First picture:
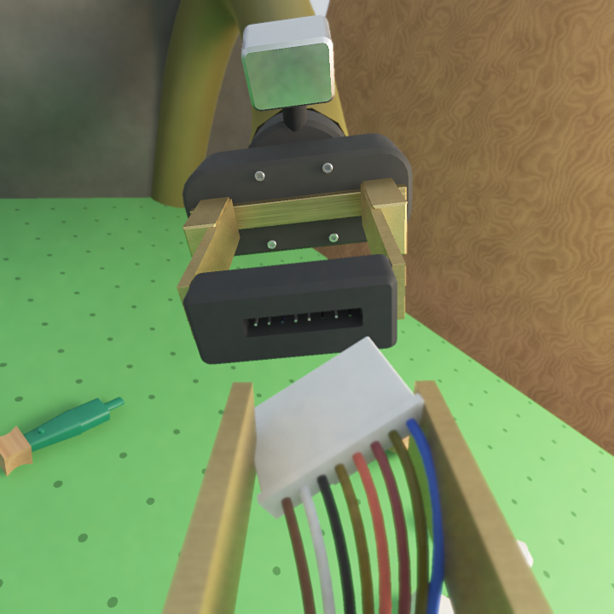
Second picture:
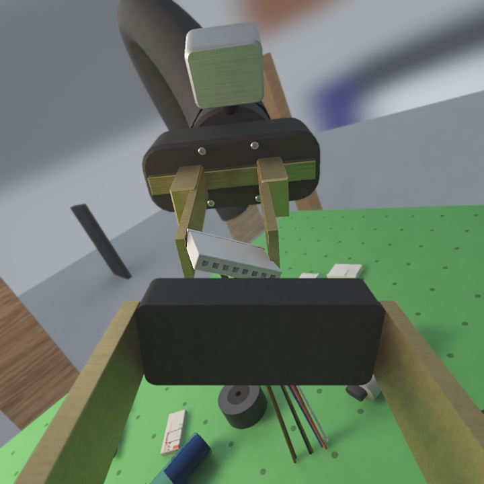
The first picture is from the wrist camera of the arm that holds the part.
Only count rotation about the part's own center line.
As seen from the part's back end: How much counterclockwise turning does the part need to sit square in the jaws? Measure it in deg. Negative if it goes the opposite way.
-27

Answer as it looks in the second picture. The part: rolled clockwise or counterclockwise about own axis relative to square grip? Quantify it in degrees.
Clockwise, 27°

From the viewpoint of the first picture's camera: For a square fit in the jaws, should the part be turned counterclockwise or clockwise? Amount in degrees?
Clockwise, 27°
